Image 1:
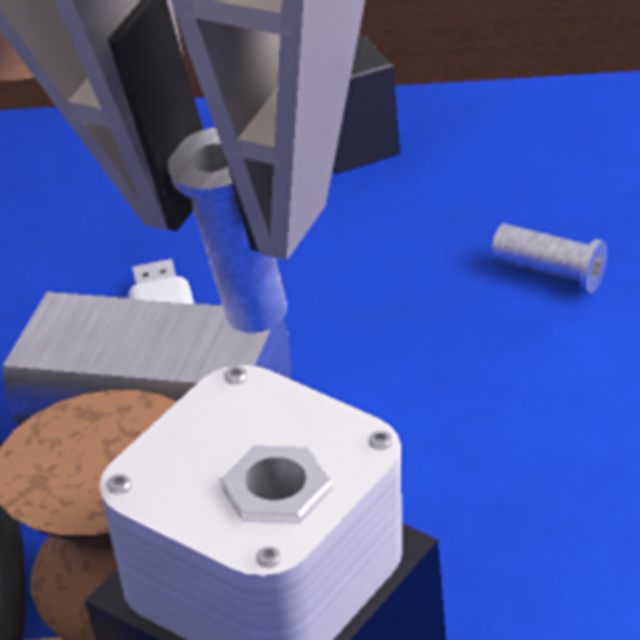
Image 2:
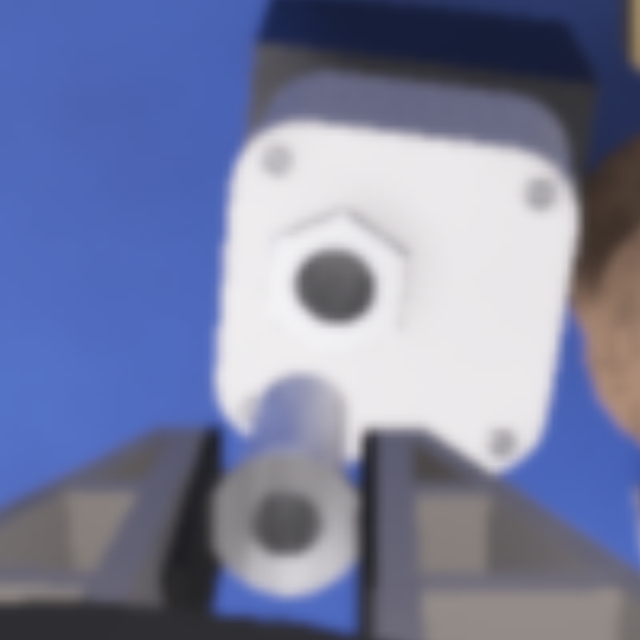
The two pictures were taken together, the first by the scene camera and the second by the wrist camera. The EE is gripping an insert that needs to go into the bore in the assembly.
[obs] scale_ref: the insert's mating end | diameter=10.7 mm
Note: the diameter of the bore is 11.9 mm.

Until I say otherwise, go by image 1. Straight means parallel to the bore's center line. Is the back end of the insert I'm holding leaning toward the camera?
Yes.
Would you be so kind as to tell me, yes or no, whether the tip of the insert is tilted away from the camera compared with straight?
Yes
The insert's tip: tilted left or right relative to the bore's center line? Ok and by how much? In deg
Right, 8°
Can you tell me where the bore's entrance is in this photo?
(275, 478)
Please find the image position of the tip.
(256, 310)
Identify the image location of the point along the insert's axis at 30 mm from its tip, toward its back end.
(215, 163)
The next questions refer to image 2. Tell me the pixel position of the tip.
(302, 415)
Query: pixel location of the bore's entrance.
(335, 287)
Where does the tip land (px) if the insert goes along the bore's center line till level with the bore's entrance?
(337, 287)
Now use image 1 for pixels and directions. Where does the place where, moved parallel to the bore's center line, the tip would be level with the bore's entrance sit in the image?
(274, 477)
